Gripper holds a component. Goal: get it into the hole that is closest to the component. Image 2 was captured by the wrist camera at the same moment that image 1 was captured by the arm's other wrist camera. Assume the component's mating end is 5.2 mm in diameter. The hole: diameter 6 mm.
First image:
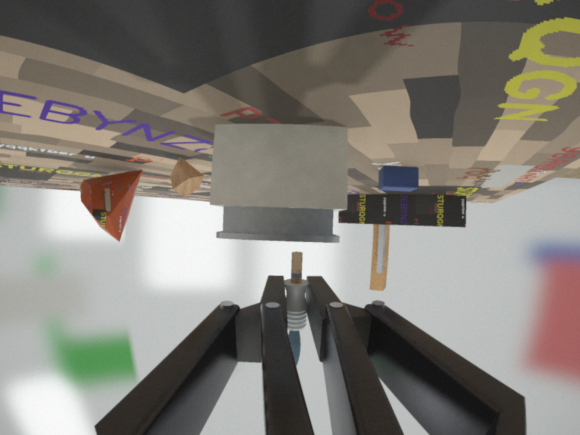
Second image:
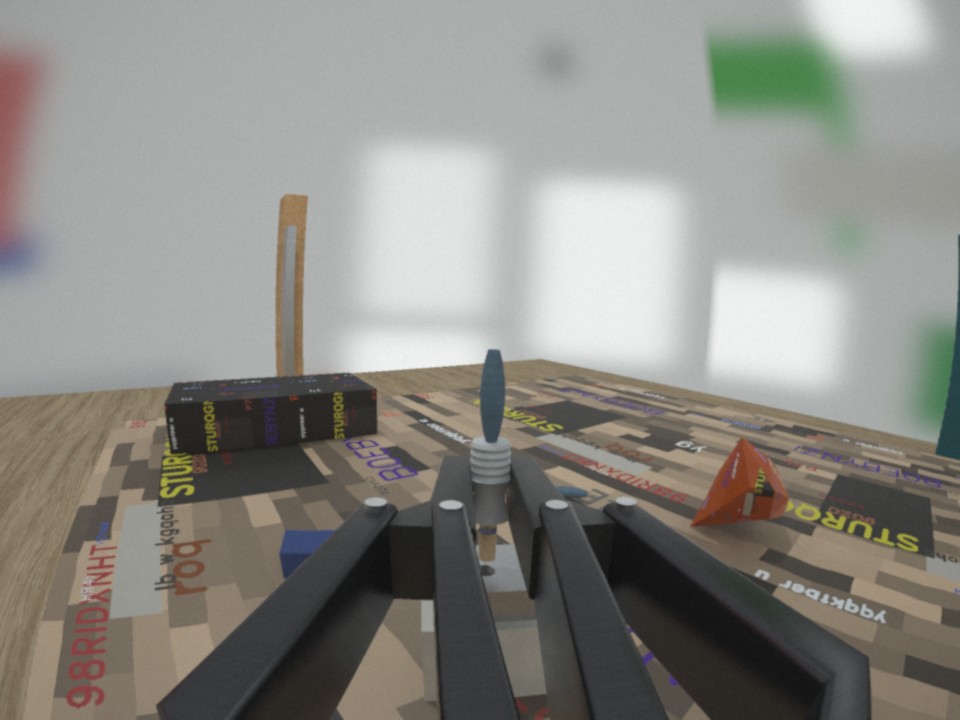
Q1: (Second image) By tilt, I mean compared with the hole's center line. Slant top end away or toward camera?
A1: toward
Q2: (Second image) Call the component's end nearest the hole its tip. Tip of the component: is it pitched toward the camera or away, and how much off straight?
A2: Toward, 4°
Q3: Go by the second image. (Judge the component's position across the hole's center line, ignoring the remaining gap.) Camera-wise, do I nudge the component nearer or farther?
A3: farther
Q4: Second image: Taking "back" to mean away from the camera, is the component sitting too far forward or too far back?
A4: too far forward
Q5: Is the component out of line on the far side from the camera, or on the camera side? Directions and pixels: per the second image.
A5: On the camera side, 1.4 mm.
